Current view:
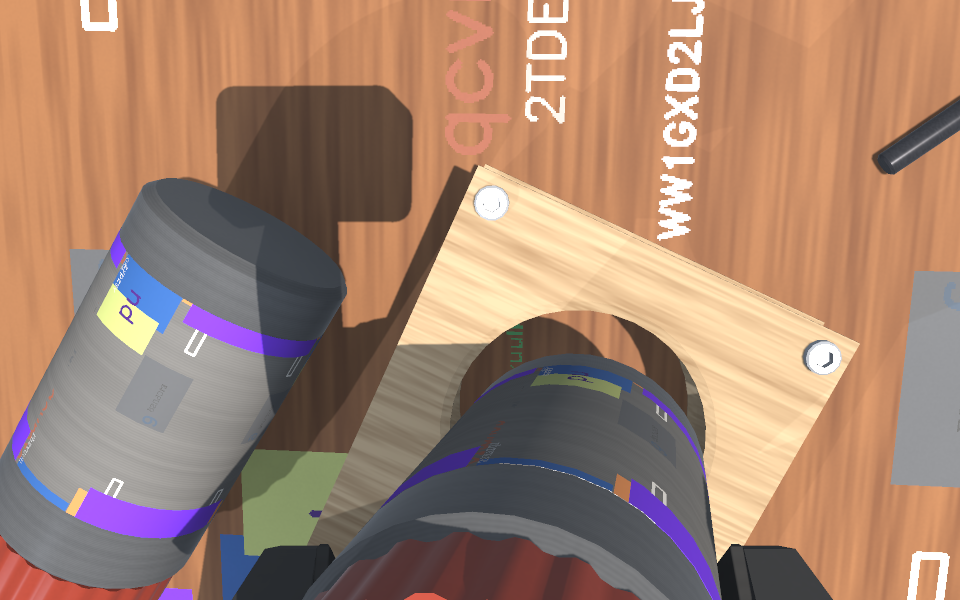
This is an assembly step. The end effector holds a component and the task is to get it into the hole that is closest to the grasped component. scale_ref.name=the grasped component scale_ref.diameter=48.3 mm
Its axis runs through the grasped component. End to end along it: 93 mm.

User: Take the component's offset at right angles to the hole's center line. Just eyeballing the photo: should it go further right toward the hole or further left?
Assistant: It should go further right.
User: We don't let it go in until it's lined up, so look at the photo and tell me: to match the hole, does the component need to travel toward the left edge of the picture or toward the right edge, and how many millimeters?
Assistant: Toward the right edge, 1 mm
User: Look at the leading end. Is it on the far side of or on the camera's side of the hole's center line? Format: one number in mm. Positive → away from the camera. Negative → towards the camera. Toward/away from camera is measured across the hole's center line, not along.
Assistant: 4
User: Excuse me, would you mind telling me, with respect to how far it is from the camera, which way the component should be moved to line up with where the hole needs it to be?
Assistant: Nearer the camera
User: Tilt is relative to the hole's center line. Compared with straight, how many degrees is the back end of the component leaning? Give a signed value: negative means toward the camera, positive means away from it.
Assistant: -3°
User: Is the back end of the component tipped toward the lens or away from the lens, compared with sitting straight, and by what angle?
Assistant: Toward the lens, 3°
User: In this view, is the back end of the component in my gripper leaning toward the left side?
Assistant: Yes
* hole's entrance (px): (576, 436)
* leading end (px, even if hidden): (577, 472)
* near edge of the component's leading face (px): (565, 362)
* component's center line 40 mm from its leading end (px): (548, 564)
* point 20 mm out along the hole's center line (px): (581, 473)
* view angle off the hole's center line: 20°
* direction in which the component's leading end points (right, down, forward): [0.23, -0.14, 0.96]
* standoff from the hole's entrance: 9 mm
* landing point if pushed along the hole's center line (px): (575, 455)
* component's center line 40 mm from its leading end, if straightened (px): (589, 576)
